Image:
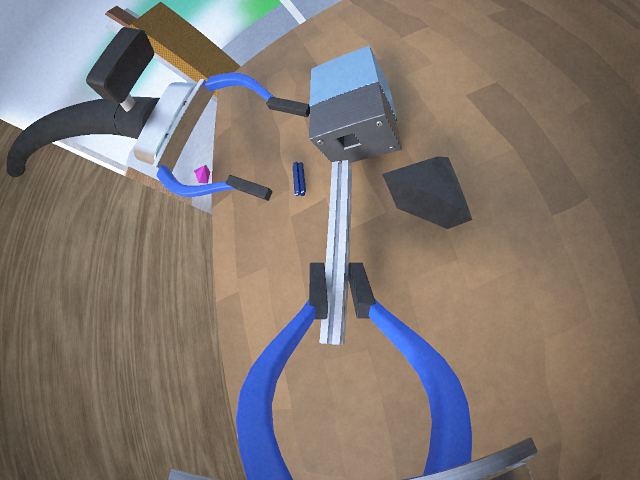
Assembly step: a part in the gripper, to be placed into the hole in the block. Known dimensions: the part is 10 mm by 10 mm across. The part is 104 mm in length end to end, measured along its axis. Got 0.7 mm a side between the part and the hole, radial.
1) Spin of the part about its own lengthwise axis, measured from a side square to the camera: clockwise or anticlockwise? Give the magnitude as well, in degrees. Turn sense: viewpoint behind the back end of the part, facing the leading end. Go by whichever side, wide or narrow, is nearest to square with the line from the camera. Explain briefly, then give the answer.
Across its leading end, its midline runs from x=334, y=166 to x=350, y=164
Square to the camera, that would run from x=334, y=165 to x=350, y=166
So it's rolled about 16° anticlockwise
So: Anticlockwise, 16°
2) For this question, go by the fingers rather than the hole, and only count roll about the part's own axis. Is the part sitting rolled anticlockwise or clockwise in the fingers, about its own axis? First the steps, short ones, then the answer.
Across its leading end, its midline runs from x=334, y=166 to x=350, y=164
Square in the fingers, that would run from x=334, y=165 to x=350, y=166
So it's rolled about 21° anticlockwise
So: Anticlockwise
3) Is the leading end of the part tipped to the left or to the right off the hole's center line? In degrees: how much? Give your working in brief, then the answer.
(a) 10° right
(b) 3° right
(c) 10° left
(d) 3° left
Leading end at x=342, y=165
50 mm back along its center line: x=339, y=241
If it were straight, that would be at x=344, y=242
The difference has a component of 4.7 px to the left
At about 1.85 px/mm, that's 4.7 / 1.85 = 2.5 mm
Its back end leans asin(2.5 / 50) = 3° that way, so its leading end points to the right
So: b
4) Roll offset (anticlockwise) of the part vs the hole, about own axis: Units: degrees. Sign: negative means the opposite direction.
-10
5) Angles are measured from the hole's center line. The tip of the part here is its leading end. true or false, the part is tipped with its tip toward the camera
false
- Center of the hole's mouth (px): x=348, y=141
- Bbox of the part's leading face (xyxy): [332, 159, 351, 171]
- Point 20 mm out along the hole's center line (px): x=350, y=166
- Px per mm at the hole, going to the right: 1.5
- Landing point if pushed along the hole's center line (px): x=341, y=143
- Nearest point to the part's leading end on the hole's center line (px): x=349, y=163
